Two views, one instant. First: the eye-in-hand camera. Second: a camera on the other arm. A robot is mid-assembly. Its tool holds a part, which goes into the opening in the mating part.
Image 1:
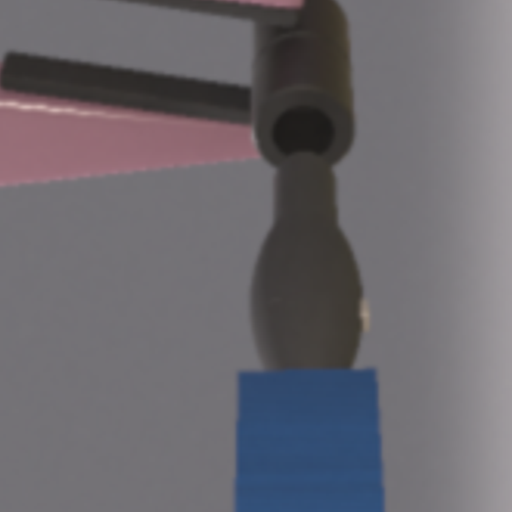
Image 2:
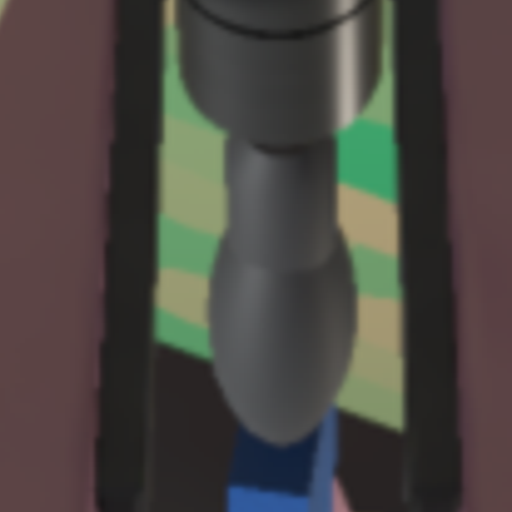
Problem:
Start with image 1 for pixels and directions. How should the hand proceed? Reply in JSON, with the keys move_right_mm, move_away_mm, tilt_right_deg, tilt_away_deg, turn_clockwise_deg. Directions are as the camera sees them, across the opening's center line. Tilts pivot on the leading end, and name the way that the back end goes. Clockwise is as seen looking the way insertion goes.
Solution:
{"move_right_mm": 0.0, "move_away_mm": 0.0, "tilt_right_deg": 0, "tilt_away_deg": 0, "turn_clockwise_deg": 0}
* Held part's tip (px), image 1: (304, 168)
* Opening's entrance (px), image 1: (303, 133)
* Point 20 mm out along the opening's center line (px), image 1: (305, 234)
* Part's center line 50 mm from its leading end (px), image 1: (309, 470)
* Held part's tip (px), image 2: (280, 125)
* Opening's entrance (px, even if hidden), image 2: (280, 61)
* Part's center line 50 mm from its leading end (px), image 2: (284, 472)
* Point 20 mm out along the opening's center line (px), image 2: (282, 228)
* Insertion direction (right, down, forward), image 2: [-0.01, -0.62, -0.79]
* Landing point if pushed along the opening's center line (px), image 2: (280, 61)
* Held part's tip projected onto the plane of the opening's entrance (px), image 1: (303, 133)
